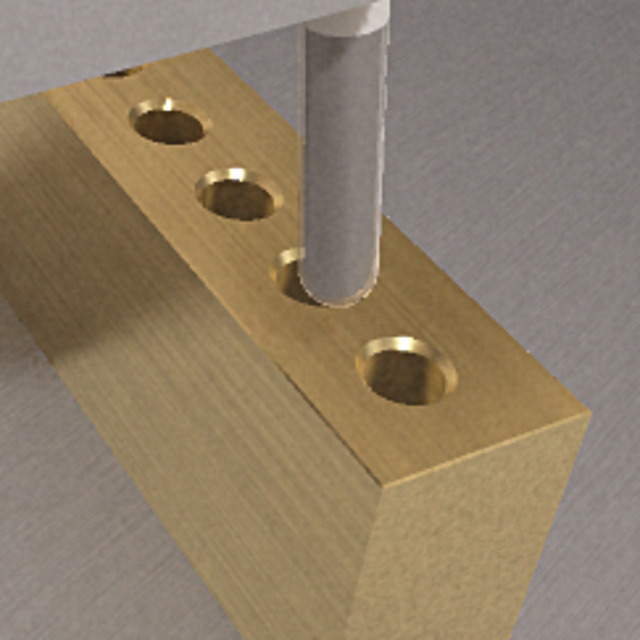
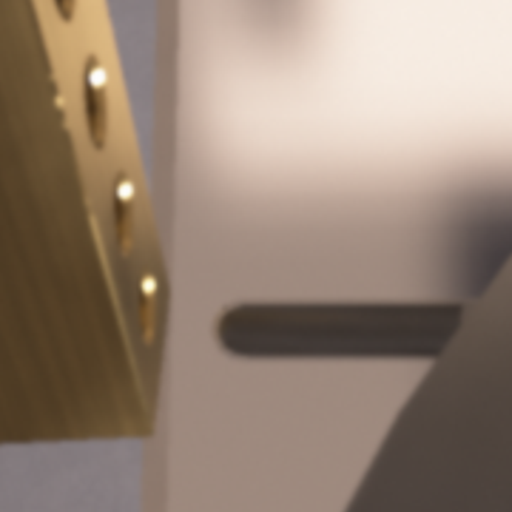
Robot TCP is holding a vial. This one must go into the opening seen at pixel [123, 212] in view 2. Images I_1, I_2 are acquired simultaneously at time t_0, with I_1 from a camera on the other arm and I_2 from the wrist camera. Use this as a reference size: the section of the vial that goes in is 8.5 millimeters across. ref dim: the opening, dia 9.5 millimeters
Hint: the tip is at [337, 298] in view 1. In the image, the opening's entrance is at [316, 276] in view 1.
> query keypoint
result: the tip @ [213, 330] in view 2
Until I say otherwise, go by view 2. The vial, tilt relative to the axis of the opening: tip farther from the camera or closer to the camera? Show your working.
If it were straight, the vial would be seen about 82° from end-on
It's seen about 74° from end-on
Its back end leans 82 - 74 = 8° closer to the camera, so its tip points farther from the camera
=> farther

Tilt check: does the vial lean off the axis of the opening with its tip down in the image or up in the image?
up

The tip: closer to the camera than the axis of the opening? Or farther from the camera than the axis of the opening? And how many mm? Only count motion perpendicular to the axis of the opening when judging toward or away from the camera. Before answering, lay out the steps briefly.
View 2: tip at [213, 330], opening at [123, 212]
View 1: tip at [337, 298], opening at [316, 276]
Let g be the gap along the axis, d the offset away from view 2's camera, and s the offset downward in view 2
s ≈ 16.2 mm
In view 2 it looks 10.7 mm out along the axis: 0.98 g + 0.2 d - 0.01 s = 10.7
In view 1 it looks 2.6 mm across the axis (right is positive): 1.0 d - 0.1 s = 2.6
Solving: g = 10.2 mm, d = 4.2 mm
=> farther, 4.2 mm

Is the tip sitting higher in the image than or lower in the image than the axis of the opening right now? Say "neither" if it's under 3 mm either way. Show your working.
Tip at [213, 330], opening at [123, 212]
Gap along the axis ≈ 10.3 mm
Pushed straight in, it lands at [135, 333]
Its miss has a component of 120.8 px down in the image
Scale that way ≈ 7.47 px/mm
Offset = 120.8 / 7.47 = 16.2 mm
=> lower
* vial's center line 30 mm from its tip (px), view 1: [342, 54]
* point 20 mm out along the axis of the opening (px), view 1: [344, 138]
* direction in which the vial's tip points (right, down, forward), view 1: [0.06, 0.80, 0.60]
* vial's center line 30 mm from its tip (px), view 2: [432, 330]
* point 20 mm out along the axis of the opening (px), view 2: [278, 209]
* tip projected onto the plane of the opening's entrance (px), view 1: [322, 368]

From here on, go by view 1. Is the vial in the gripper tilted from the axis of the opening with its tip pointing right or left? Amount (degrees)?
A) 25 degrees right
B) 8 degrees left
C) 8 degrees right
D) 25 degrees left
C

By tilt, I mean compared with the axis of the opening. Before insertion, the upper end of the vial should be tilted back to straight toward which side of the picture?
Right
